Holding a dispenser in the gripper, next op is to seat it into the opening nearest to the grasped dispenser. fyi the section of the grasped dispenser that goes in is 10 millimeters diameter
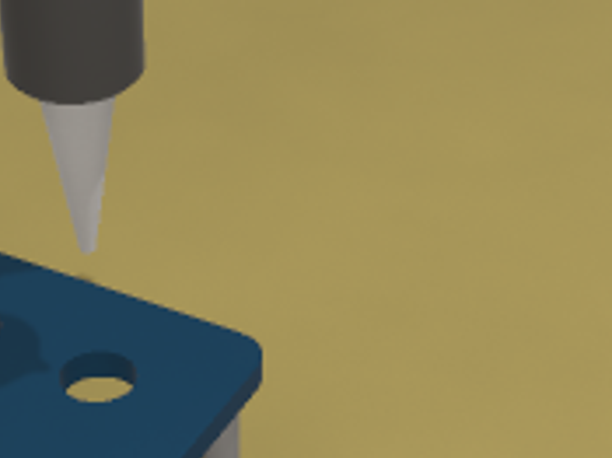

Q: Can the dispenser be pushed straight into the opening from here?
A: Not yet. Shift the dispenser 1 mm away from the camera. Then push it straight in.
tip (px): [87, 248]
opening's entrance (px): [98, 376]
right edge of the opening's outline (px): [137, 373]
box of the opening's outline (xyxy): [58, 351, 137, 401]
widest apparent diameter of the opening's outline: 79 px
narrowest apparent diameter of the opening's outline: 50 px
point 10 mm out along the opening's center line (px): [94, 317]
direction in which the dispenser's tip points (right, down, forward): [0.02, 0.77, 0.63]
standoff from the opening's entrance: 22 mm
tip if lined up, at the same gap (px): [88, 244]
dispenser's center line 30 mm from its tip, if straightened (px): [72, 36]
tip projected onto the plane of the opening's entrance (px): [96, 380]
